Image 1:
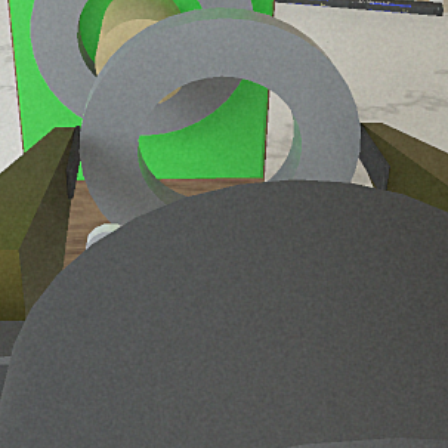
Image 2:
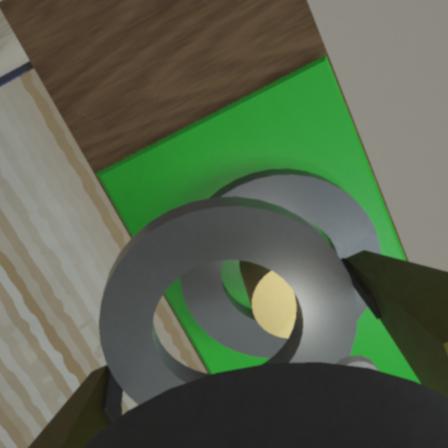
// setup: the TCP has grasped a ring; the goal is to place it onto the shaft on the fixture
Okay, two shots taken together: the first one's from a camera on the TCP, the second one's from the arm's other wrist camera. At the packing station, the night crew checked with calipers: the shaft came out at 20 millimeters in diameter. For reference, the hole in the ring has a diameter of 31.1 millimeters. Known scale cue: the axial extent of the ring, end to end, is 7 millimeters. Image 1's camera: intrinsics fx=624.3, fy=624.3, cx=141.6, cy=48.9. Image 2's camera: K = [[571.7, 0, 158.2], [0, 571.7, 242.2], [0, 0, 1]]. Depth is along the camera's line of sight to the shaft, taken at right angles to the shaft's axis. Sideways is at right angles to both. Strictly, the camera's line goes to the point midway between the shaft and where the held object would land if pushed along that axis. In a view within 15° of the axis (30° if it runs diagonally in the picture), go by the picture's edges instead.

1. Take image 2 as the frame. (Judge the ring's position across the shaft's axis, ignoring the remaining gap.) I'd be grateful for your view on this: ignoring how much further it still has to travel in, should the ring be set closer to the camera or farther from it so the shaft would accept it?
farther

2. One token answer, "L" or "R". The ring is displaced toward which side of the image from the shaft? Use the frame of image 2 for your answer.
L

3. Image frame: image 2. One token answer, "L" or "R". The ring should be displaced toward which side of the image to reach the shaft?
R
